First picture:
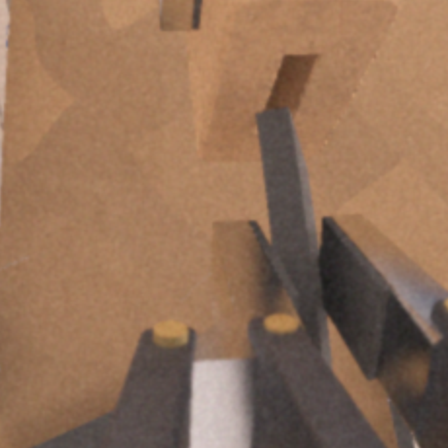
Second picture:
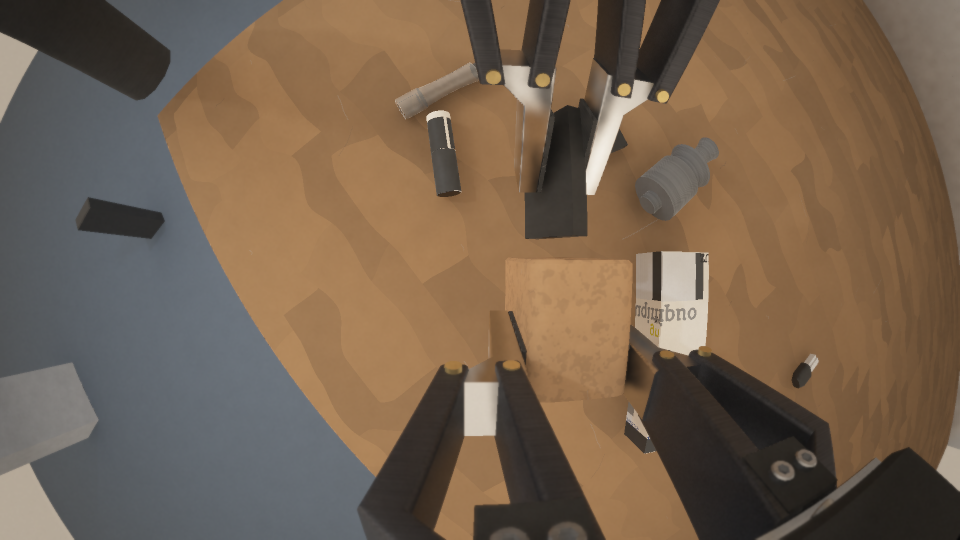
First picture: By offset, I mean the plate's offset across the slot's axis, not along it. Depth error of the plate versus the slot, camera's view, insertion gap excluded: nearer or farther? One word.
farther
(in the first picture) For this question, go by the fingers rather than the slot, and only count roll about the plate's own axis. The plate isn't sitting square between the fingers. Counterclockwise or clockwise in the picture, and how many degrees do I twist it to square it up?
Clockwise, 20°
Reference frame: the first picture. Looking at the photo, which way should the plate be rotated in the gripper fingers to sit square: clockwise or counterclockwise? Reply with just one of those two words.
clockwise
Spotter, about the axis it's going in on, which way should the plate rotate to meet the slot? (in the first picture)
Clockwise
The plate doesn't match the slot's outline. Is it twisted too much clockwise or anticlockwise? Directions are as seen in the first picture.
anticlockwise
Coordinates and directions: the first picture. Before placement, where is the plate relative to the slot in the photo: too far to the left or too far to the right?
It's too far to the left.
